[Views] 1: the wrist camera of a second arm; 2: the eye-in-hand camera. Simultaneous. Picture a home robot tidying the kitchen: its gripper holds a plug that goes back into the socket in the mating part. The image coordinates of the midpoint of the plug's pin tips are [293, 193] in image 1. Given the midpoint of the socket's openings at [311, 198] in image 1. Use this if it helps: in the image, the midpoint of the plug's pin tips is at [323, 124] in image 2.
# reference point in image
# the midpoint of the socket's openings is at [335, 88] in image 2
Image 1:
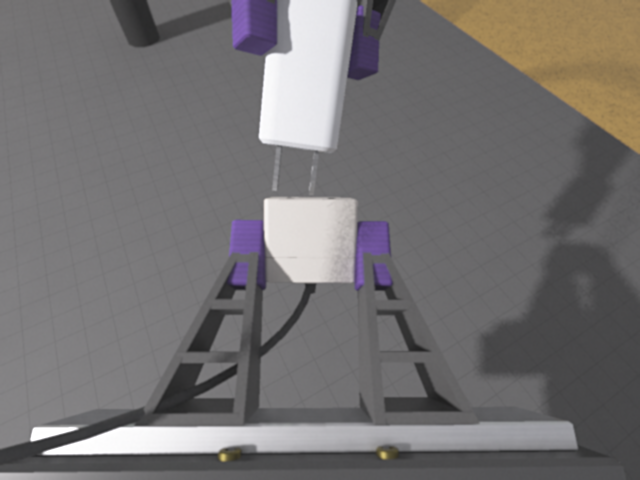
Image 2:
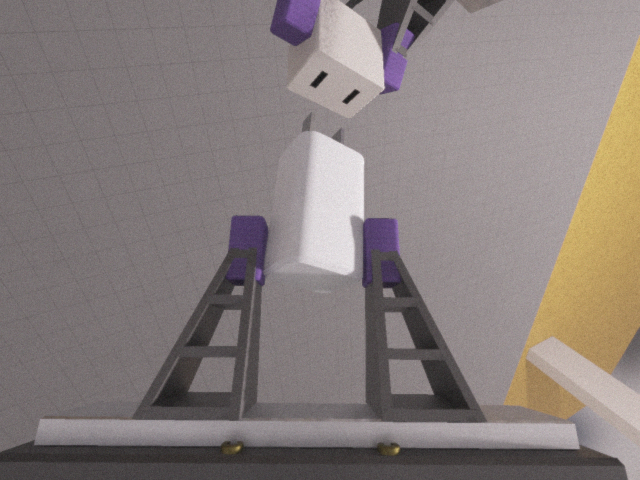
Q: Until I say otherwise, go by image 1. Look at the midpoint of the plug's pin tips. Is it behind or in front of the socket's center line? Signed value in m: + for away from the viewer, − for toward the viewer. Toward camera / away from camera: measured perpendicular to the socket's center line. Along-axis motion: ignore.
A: 0.0157
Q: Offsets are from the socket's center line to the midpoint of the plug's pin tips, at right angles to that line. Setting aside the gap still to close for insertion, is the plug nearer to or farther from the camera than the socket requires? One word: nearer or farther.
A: farther
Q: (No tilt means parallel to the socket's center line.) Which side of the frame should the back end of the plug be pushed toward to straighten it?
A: Left
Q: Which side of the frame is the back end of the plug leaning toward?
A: Right
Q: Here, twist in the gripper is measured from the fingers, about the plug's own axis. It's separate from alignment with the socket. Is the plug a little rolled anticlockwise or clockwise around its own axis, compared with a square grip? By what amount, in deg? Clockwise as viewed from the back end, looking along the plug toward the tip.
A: 31.6° clockwise
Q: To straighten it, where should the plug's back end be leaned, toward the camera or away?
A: It should be leaned away from the camera.
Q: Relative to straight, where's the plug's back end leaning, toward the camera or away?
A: It's leaning toward the camera.
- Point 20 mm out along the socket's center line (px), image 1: [311, 130]
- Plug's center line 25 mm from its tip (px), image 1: [301, 118]
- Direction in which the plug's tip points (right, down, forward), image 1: [-0.13, 0.96, 0.24]
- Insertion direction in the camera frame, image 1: [-0.01, 0.99, 0.16]
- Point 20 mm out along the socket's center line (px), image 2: [335, 142]
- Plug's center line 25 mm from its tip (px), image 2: [319, 181]
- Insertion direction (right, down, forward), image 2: [0.01, -0.95, 0.30]
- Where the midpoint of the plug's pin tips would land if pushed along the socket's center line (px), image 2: [324, 122]
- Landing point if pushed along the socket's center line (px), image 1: [293, 196]
